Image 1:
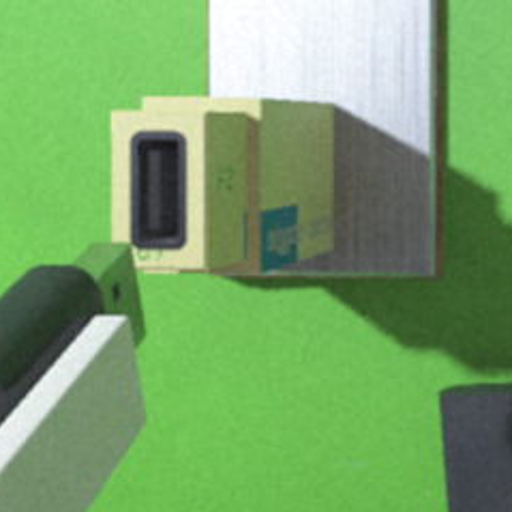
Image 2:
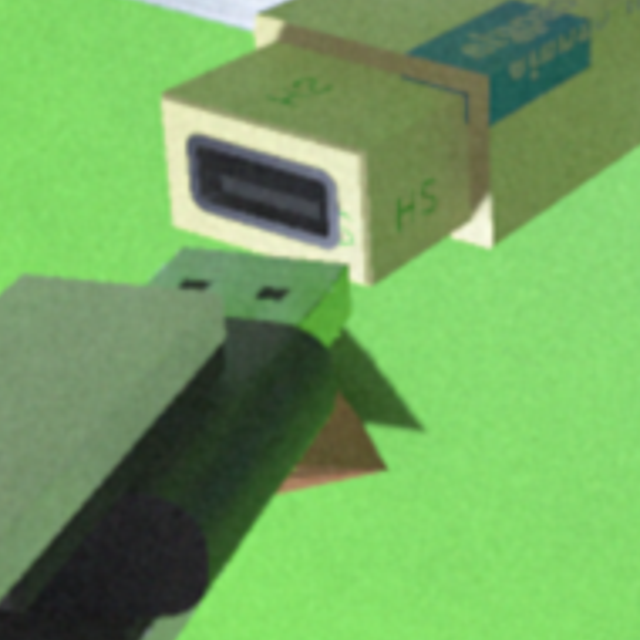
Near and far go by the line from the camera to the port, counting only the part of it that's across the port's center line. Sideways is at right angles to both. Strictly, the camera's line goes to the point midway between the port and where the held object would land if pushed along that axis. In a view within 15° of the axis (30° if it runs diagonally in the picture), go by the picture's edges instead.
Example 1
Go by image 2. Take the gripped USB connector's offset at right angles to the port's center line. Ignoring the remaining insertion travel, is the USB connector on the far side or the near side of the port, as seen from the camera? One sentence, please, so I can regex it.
It is on the near side.

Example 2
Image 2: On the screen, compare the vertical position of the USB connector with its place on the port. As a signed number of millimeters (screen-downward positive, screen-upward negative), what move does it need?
-6 mm

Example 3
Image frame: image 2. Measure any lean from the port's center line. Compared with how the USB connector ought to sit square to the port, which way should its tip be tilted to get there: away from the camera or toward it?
Toward it

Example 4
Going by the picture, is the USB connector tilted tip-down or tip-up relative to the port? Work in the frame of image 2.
tip-up

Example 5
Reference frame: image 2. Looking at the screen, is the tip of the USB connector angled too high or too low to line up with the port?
Too high
